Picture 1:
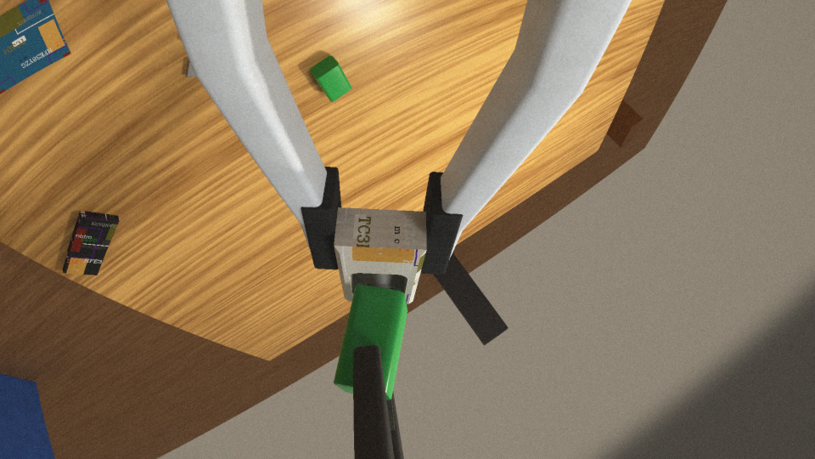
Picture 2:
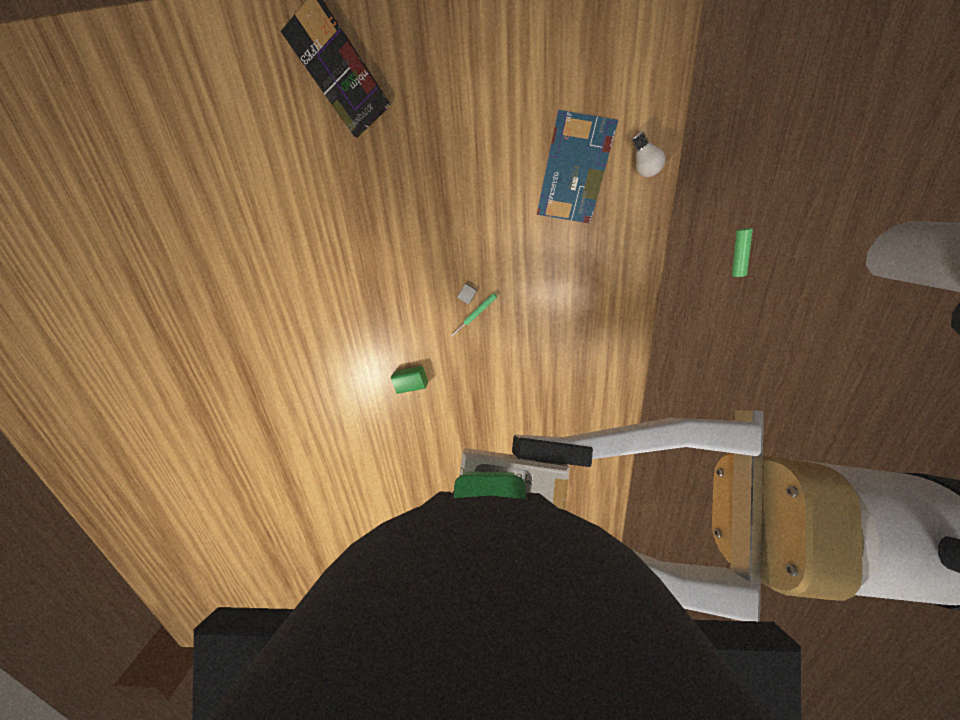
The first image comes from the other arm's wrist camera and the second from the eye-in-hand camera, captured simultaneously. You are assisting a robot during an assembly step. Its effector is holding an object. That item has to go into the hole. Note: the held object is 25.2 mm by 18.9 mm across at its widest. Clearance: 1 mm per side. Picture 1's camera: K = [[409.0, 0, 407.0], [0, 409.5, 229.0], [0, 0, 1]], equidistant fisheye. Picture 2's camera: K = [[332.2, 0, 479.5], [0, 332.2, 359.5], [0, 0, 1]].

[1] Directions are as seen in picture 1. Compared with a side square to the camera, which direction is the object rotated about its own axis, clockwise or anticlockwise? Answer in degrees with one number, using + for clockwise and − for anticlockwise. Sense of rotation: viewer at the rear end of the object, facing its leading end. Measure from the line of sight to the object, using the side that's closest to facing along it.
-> -10

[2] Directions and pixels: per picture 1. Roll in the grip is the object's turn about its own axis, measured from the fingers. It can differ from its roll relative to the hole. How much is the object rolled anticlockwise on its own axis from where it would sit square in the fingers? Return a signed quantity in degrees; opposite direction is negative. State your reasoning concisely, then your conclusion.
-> Across its leading end, its midline runs from [359, 295] to [406, 302]
Square in the fingers, that would run from [359, 295] to [406, 302]
So it's rolled about 0°
Answer: 0

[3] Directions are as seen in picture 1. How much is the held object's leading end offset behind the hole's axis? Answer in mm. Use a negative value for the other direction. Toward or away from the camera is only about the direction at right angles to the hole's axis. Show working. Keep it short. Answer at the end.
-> Picture 1: leading end at [382, 299], hole at [378, 287]
Picture 2: leading end at [487, 493], hole at [501, 489]
Let g be the gap along the axis, d the offset away from picture 1's camera, and s the offset to the right in picture 1
s ≈ 1.9 mm
In picture 1 it looks 4.4 mm out along the axis: 0.94 g + 0.35 d = 4.4
In picture 2 it looks -6.4 mm across the axis (right is positive): -0.96 d - 0.27 s = -6.4
Solving: g = 2.4 mm, d = 6.1 mm
Answer: +6.1

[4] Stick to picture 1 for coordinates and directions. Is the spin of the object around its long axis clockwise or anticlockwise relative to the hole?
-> Anticlockwise

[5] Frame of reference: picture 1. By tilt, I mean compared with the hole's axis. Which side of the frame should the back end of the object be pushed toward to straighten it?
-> Right

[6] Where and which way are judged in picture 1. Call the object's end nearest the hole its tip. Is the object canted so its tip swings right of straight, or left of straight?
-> Right
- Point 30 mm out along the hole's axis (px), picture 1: [375, 365]
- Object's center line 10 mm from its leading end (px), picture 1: [377, 323]
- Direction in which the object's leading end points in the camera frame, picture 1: [0.17, -0.86, 0.49]
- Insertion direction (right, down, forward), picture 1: [0.01, -0.88, 0.48]
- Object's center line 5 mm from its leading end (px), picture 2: [487, 494]
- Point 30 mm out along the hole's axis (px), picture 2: [504, 510]
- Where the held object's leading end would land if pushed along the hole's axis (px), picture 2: [487, 492]
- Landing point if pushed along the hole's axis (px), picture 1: [382, 293]
